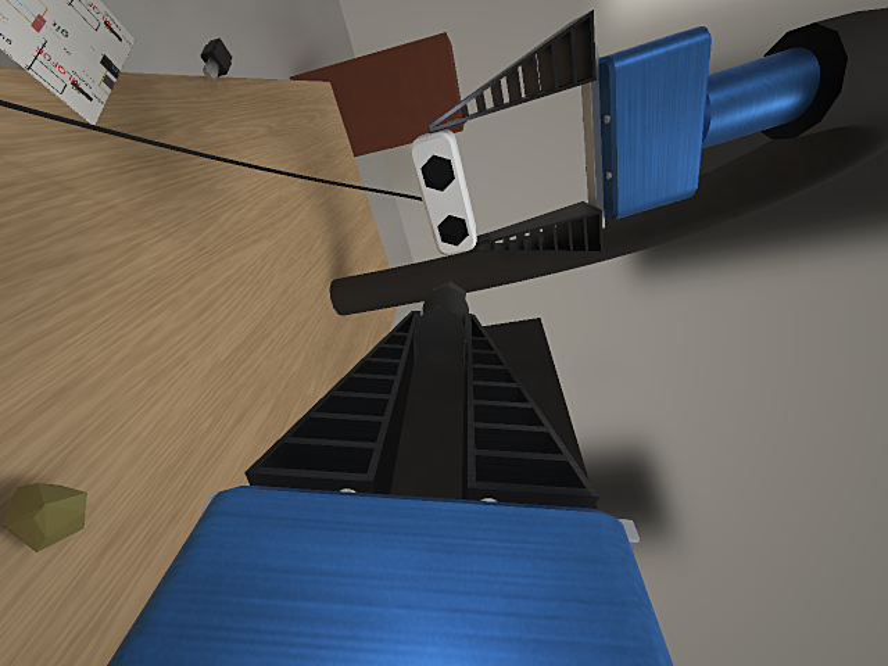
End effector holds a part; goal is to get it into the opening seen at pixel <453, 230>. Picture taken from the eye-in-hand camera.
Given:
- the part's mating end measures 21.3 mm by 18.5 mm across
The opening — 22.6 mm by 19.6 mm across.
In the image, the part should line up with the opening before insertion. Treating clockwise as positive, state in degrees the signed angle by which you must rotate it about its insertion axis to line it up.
-17.4°

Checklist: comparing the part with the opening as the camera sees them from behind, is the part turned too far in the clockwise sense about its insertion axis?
Yes

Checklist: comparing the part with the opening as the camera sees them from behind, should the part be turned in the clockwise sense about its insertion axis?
No

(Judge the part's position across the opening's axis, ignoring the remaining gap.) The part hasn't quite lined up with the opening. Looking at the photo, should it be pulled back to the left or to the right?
It should be pulled back to the left.

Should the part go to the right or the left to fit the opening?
It should go to the left.

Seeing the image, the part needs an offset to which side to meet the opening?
The left

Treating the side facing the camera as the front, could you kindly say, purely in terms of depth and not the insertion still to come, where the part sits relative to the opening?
Behind it

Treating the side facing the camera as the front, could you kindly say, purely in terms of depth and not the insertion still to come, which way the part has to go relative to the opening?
Toward the front

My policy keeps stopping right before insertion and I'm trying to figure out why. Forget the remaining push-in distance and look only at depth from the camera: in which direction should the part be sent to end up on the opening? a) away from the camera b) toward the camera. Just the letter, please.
b

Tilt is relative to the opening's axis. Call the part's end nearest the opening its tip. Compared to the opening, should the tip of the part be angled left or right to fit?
Left.
